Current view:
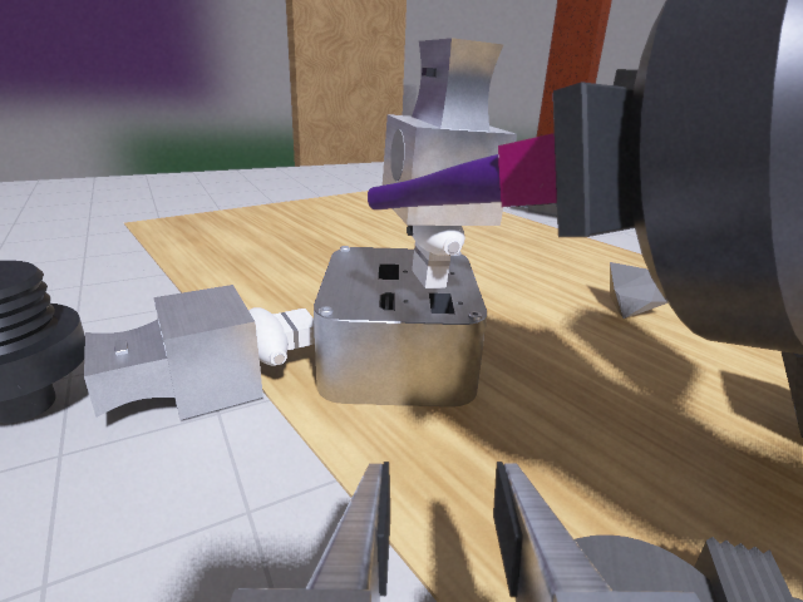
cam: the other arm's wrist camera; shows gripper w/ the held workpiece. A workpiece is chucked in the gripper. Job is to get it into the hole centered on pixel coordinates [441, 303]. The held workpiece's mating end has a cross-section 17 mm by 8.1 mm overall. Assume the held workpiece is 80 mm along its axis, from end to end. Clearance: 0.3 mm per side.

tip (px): [428, 279]
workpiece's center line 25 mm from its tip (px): [436, 215]
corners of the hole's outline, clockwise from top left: [428, 292], [450, 293], [455, 314], [431, 313]
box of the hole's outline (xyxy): [428, 292, 455, 314]
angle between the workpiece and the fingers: 72 deg
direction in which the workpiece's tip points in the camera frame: [-0.09, 0.90, 0.43]
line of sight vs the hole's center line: 64 deg
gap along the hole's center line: 0.0072 m
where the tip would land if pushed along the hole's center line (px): [427, 296]
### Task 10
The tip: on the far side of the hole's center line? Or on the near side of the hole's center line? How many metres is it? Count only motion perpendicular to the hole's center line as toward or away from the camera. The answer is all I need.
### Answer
0.0047 m to the far side
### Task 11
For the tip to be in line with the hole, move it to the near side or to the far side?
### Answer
near side
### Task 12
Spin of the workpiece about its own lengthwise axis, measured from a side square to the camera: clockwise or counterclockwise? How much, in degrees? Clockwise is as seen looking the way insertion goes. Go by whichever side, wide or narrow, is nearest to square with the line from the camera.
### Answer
21 deg counterclockwise
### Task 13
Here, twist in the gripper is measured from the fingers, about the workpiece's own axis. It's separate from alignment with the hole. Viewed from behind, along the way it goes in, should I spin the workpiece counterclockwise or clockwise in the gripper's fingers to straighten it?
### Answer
counterclockwise
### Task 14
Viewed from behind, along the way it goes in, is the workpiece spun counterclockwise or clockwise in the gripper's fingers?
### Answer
clockwise
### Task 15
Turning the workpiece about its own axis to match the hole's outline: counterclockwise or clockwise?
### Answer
clockwise
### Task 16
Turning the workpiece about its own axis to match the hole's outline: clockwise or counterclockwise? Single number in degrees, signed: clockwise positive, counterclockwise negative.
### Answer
15
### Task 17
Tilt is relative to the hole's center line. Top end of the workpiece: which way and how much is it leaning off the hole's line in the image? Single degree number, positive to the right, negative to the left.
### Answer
3°
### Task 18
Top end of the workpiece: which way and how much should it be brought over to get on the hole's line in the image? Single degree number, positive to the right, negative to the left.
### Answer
-3°
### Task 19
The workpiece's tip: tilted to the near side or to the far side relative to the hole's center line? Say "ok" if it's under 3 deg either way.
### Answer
ok
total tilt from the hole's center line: 3 deg
